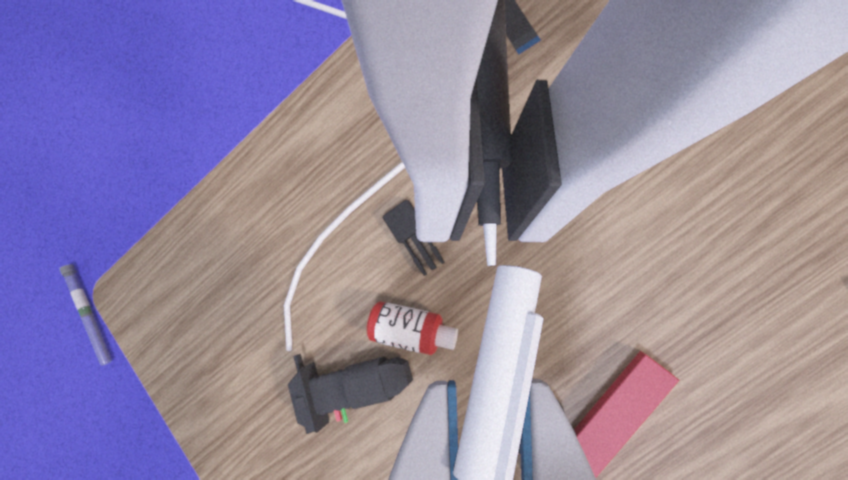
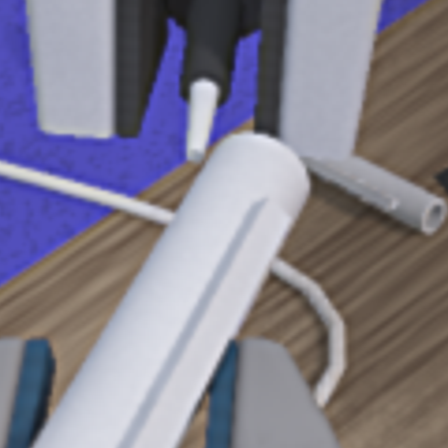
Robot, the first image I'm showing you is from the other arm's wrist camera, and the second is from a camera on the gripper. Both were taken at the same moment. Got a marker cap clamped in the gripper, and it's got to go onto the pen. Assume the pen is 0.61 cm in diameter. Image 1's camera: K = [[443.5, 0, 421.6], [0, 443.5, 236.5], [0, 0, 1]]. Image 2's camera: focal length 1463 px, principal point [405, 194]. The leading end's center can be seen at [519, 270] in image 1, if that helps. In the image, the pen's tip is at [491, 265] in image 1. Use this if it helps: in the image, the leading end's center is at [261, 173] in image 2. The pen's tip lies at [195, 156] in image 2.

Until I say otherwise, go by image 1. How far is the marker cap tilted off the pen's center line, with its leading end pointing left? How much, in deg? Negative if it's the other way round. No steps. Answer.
-14
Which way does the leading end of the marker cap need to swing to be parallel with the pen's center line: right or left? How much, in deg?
14° left
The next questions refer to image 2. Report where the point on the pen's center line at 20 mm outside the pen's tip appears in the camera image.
[173, 309]
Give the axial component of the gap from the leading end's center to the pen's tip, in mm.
1.6
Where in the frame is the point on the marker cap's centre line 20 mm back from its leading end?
[186, 306]
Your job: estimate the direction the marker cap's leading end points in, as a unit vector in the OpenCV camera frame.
[0.26, -0.61, 0.74]
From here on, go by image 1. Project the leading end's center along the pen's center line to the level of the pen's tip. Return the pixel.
[519, 264]
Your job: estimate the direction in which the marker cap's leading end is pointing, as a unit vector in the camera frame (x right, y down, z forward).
[0.24, -0.95, 0.20]
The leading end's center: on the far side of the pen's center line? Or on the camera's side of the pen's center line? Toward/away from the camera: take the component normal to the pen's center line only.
Far side
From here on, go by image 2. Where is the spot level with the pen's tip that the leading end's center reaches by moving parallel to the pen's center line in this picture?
[262, 162]
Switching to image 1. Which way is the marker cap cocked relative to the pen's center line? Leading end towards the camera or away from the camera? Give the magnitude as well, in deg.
9° away
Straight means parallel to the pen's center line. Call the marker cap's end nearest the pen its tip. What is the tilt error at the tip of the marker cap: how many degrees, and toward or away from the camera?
9° away from the camera
